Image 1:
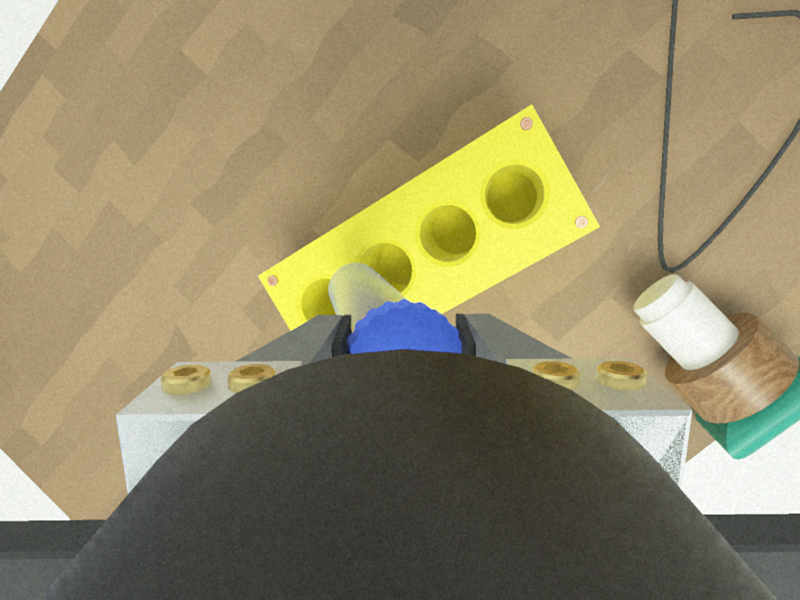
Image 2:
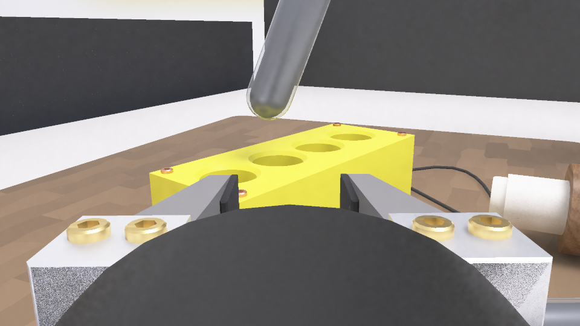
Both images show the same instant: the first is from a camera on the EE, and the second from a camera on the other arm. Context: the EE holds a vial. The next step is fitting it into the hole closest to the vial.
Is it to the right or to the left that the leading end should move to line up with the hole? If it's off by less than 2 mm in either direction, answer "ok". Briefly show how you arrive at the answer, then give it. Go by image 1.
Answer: Leading end at (352, 285), hole at (384, 270)
Gap along the axis ≈ 21.0 mm
Pushed straight in, it lands at (365, 279)
Its miss has a component of 19.3 px to the left
Scale that way ≈ 2.16 px/mm
Offset = 19.3 / 2.16 = 8.9 mm
Answer: Right
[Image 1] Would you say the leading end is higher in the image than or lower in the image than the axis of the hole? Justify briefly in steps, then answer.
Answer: Leading end at (352, 285), hole at (384, 270)
Gap along the axis ≈ 21.0 mm
Pushed straight in, it lands at (365, 279)
Its miss has a component of 8.5 px toward the bottom of the picture
Scale that way ≈ 2.2 px/mm
Offset = 8.5 / 2.2 = 3.9 mm
Answer: Lower
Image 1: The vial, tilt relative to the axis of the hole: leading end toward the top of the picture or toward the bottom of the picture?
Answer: Up
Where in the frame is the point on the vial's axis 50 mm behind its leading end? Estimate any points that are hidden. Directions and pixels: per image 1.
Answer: (369, 309)
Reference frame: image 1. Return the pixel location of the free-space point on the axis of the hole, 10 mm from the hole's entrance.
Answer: (379, 273)
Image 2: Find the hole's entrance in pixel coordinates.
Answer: (277, 157)
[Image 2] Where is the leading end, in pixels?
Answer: (261, 118)
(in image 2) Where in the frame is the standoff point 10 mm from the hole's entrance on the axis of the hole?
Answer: (277, 138)
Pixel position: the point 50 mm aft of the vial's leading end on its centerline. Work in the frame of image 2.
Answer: (300, 12)
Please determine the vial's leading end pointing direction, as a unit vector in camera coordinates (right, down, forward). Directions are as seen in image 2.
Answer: [-0.36, 0.92, 0.17]
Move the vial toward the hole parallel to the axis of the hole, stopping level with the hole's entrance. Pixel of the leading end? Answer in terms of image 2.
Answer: (262, 161)
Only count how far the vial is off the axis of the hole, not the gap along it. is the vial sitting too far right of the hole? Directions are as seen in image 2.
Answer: no
